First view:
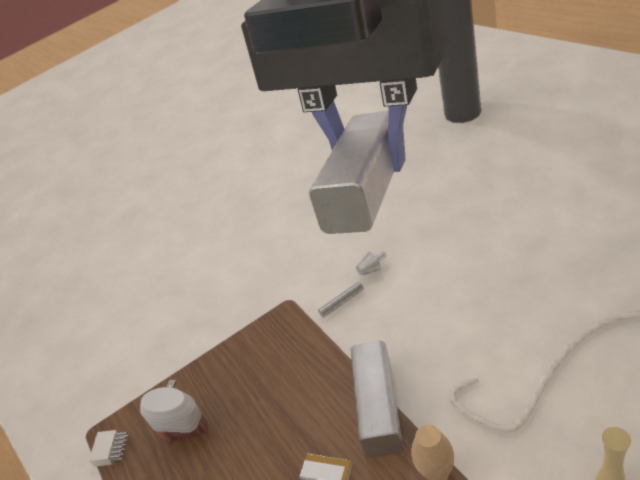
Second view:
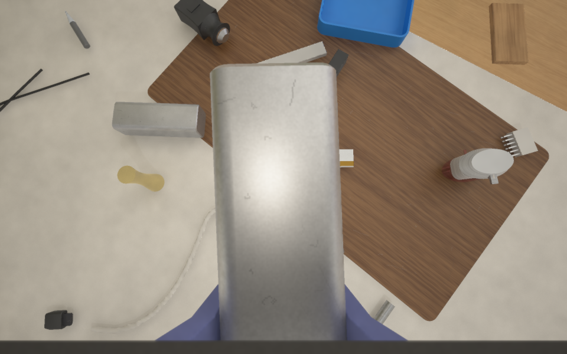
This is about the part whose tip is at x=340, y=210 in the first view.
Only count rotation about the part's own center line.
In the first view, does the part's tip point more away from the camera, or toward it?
toward
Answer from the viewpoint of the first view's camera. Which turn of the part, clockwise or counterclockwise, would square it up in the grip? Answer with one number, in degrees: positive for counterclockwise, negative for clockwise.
-3
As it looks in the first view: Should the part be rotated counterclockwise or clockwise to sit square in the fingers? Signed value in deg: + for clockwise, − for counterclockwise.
3
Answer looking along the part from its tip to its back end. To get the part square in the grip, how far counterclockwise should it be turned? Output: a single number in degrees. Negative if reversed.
-3
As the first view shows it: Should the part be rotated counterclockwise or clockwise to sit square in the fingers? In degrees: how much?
3° clockwise
